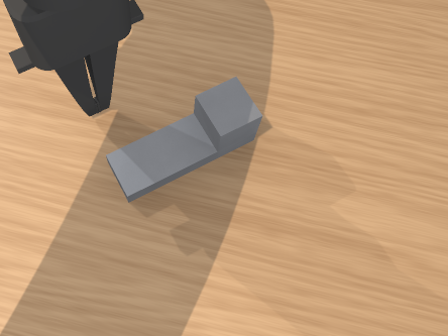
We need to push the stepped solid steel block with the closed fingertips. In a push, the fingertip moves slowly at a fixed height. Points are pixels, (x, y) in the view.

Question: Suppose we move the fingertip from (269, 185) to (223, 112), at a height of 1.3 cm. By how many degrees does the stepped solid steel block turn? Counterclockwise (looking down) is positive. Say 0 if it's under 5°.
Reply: 25
